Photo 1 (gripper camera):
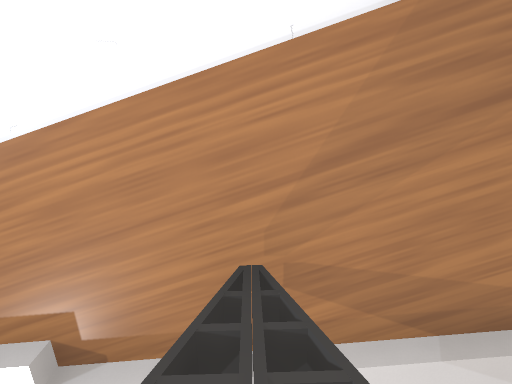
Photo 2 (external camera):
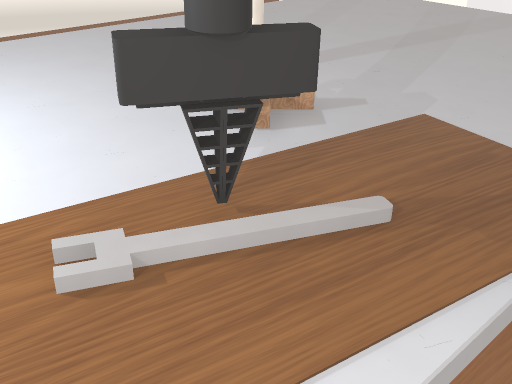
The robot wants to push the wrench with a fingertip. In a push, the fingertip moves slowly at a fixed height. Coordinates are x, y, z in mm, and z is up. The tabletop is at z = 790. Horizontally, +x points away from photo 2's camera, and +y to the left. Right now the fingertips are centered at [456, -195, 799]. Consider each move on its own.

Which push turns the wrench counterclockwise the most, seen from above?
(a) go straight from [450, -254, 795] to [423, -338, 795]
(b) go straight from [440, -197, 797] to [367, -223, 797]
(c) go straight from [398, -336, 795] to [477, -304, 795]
(c)
